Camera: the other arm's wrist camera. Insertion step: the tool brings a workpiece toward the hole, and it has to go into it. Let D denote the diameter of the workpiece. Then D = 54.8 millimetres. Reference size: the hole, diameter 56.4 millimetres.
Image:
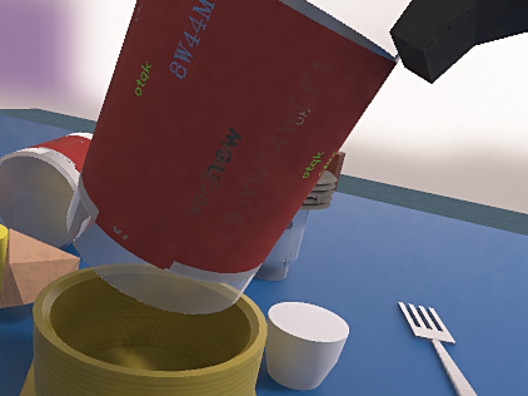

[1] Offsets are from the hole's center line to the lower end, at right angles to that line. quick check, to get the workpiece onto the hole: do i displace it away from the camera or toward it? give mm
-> toward the camera, 12 mm
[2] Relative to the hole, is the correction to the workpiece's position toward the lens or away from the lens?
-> Toward the lens
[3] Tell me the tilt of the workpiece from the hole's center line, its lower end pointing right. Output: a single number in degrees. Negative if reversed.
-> -17
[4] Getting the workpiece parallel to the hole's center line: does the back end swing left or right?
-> left
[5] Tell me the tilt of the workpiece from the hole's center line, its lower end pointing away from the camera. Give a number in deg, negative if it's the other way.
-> 13
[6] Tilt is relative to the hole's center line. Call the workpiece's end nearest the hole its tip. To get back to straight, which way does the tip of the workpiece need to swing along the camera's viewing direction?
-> Toward the camera
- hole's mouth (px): [153, 308]
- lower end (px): [157, 250]
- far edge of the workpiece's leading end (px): [167, 210]
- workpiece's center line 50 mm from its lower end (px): [238, 86]
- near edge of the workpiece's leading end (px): [145, 304]
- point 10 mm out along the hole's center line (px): [156, 276]
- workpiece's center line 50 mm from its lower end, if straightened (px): [177, 60]
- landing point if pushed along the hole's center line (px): [153, 289]
